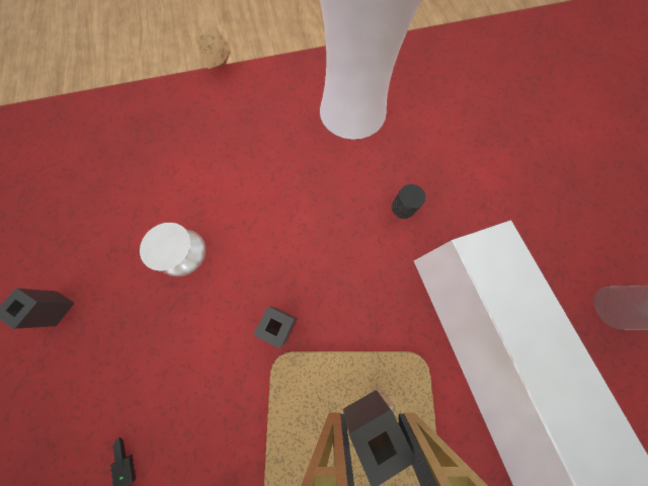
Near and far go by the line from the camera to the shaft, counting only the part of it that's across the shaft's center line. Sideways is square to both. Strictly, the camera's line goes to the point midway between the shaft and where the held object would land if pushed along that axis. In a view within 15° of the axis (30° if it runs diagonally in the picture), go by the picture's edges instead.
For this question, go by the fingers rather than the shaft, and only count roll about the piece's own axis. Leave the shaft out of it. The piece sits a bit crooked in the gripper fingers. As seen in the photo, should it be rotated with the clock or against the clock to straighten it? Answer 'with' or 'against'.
with
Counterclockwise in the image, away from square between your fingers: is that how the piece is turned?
Yes
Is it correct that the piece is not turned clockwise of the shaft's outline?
Yes
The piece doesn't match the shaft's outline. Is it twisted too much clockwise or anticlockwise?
anticlockwise
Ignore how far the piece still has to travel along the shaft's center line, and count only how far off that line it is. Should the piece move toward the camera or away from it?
away
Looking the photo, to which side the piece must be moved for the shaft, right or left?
Right
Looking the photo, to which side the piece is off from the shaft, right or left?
Left
